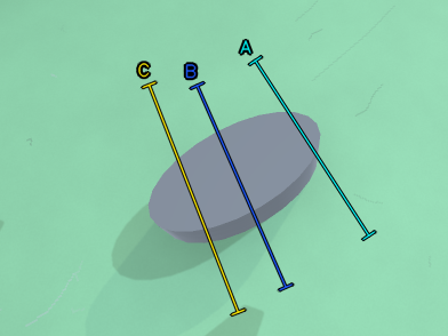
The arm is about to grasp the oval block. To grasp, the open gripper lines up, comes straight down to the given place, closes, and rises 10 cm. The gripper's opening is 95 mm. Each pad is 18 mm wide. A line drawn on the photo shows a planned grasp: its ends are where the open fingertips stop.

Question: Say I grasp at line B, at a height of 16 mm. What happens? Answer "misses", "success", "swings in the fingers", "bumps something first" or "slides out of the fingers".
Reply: success
